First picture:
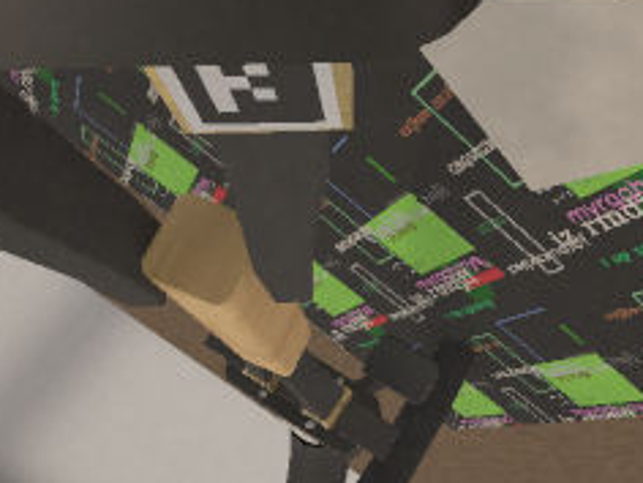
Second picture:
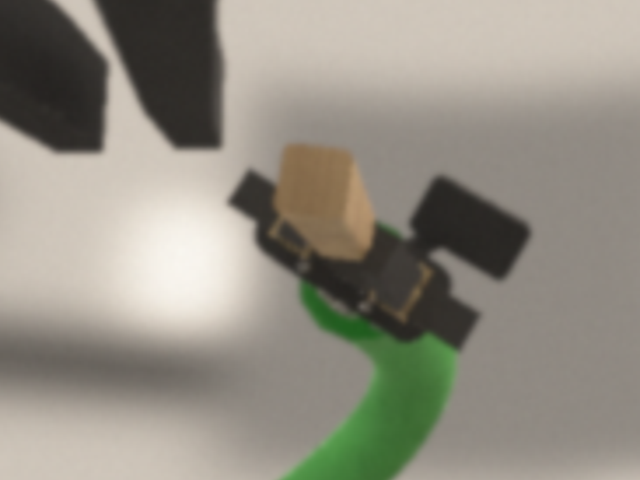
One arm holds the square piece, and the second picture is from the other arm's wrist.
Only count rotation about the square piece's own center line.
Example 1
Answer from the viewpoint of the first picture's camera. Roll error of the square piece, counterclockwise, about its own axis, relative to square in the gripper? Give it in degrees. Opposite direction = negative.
-25
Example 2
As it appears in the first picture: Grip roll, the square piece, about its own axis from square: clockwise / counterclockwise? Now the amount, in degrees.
25° clockwise
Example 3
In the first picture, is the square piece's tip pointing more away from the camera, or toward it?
Away
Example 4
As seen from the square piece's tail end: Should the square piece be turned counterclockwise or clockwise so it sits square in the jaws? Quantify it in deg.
25° counterclockwise
